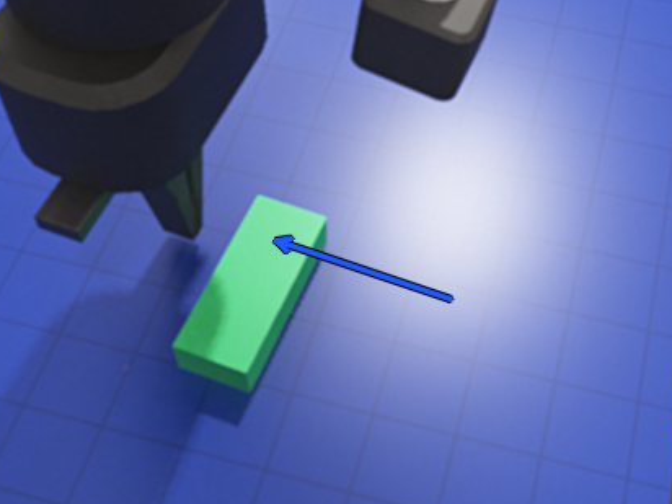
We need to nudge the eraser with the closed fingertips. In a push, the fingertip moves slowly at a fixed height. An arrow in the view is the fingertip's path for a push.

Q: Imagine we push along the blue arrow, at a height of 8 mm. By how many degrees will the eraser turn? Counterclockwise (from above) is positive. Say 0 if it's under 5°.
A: 27

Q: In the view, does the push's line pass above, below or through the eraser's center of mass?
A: Above it

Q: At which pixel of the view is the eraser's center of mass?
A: (254, 290)

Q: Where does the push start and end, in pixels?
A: From (450, 299) to (276, 240)
